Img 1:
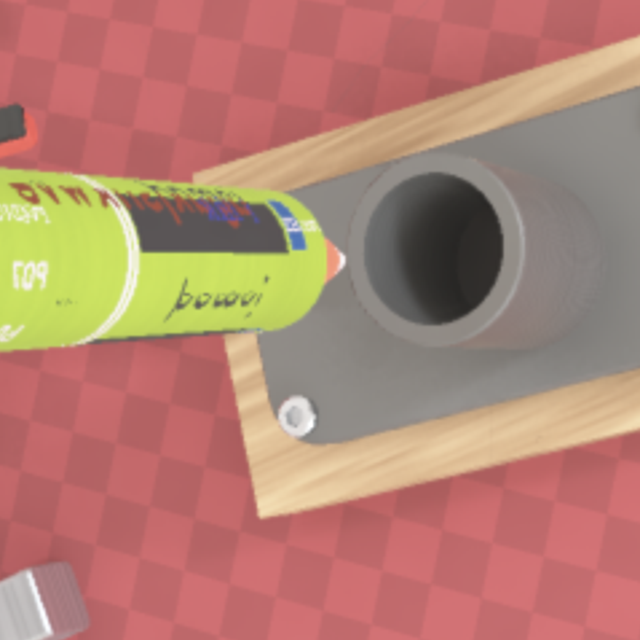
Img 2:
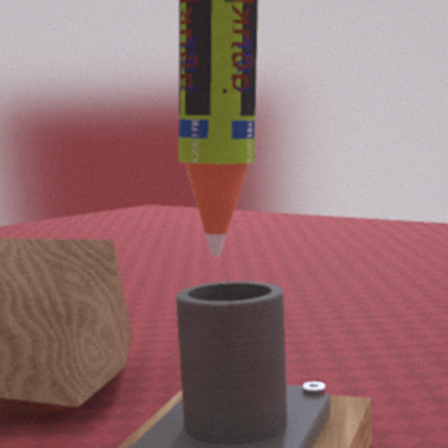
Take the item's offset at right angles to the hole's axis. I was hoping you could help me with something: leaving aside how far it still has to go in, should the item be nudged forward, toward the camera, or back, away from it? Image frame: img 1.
forward
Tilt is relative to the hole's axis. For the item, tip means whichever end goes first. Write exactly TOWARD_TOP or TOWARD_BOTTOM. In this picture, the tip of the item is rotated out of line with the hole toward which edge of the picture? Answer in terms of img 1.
TOWARD_TOP
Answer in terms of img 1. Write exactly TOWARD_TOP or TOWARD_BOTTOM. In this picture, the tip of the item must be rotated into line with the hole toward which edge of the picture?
TOWARD_BOTTOM
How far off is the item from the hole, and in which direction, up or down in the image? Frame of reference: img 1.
3.3 mm down
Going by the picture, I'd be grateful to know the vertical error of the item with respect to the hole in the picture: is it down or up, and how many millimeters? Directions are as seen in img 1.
Down, 3.3 mm
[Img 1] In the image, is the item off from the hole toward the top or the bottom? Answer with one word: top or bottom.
bottom
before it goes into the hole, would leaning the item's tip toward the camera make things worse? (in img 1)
no
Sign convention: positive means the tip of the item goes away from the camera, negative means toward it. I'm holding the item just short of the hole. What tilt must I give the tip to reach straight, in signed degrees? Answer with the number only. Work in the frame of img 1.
-2.0
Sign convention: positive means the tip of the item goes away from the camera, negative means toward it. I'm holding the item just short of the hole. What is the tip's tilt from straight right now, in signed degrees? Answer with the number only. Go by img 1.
2.0
